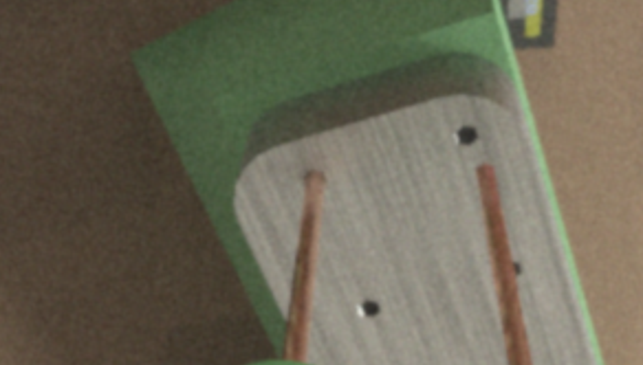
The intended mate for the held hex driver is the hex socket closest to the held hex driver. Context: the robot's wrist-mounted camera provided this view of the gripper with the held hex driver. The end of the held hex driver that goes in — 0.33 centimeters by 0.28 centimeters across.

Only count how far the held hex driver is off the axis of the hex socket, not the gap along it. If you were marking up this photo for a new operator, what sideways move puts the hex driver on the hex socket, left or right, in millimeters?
Left, 2.2 mm

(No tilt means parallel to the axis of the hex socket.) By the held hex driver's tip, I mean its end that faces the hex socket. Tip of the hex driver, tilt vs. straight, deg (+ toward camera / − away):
12°

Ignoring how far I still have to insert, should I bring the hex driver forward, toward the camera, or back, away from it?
I should bring it forward.

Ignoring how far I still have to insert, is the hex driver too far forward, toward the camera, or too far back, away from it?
It's too far back.

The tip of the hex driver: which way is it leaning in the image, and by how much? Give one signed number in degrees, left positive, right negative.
3°
